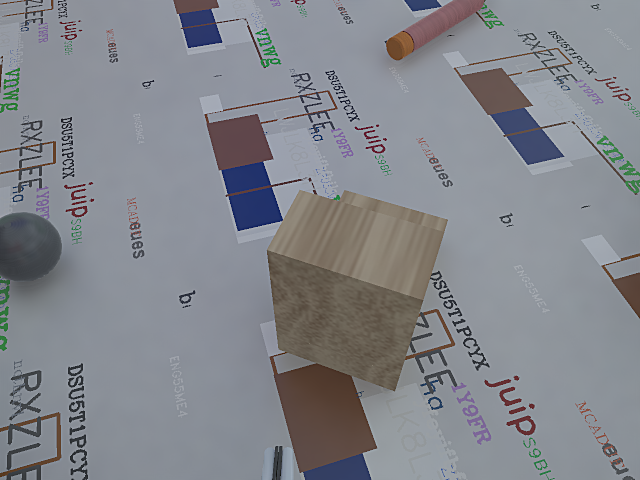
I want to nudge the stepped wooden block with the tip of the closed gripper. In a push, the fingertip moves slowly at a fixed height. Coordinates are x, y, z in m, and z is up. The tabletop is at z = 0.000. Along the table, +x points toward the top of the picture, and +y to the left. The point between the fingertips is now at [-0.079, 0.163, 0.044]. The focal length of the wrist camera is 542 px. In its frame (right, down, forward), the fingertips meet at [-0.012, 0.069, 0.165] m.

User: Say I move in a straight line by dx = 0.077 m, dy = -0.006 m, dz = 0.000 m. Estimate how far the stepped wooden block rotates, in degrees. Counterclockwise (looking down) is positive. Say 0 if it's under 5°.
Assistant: -26

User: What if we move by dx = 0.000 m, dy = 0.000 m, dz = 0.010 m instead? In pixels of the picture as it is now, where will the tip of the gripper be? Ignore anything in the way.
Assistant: [277, 458]

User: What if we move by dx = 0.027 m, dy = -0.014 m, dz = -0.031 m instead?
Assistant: [325, 415]

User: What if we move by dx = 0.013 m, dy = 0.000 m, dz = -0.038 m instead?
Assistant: [286, 458]

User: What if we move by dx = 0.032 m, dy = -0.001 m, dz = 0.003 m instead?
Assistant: [287, 365]

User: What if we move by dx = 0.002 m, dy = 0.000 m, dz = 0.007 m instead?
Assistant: [278, 456]

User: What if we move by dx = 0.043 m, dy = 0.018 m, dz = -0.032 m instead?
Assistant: [242, 377]
